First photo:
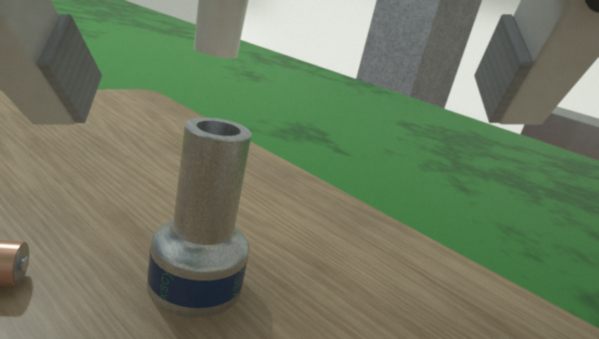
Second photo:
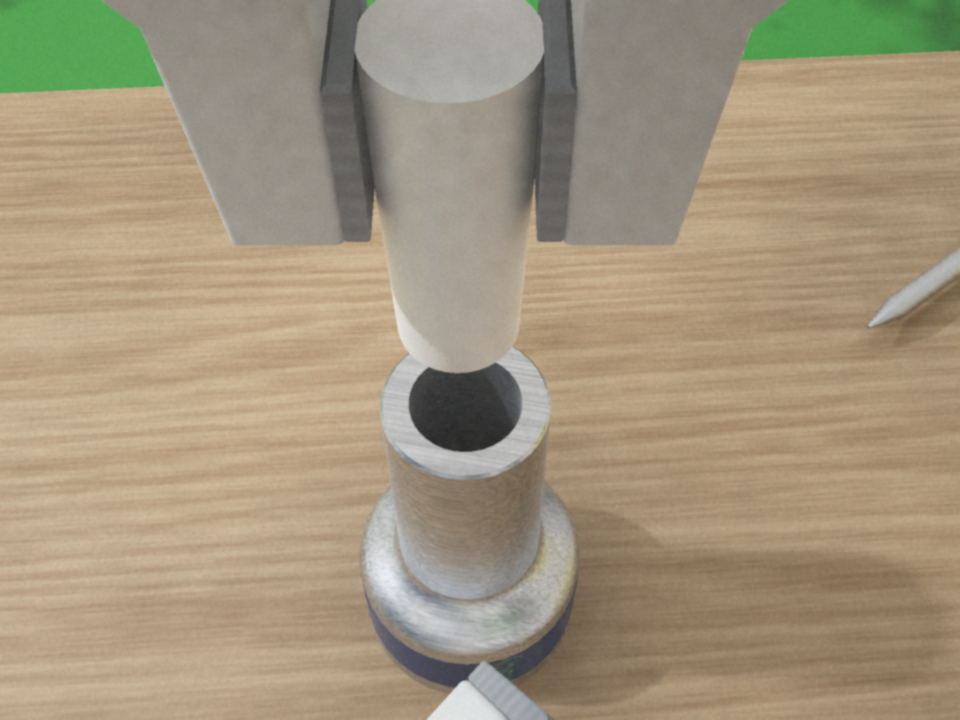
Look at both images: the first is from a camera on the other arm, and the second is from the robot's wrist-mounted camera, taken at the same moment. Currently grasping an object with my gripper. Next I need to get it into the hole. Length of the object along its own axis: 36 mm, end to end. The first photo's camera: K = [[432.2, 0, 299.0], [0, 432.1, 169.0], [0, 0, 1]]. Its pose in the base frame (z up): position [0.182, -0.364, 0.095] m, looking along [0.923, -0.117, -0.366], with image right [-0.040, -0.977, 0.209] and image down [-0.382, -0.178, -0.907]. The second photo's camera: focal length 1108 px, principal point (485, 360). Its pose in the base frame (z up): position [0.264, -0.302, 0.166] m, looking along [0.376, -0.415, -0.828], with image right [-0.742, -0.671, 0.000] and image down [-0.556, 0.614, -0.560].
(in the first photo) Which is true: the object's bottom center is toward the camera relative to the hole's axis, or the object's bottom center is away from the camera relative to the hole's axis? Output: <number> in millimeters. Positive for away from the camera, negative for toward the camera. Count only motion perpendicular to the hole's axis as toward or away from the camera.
-2.7
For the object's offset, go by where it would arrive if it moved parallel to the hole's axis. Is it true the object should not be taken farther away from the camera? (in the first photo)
No
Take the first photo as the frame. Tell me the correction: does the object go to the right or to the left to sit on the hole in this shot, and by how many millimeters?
To the right, 4.1 millimeters
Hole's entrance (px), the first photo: (218, 128)
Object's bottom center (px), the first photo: (215, 52)
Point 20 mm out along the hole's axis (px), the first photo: (228, 65)
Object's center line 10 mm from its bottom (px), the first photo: (220, 17)
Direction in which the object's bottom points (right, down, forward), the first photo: [-0.22, 0.91, 0.35]
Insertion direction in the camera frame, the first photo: [-0.21, 0.91, 0.37]
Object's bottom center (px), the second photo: (458, 322)
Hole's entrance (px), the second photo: (465, 402)
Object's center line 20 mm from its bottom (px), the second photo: (454, 185)
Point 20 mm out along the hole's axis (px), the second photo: (462, 303)
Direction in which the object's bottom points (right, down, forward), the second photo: [0.00, 0.57, 0.82]
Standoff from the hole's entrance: 23.2 mm
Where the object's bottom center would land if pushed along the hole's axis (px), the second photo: (462, 437)
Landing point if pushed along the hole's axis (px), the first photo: (205, 128)
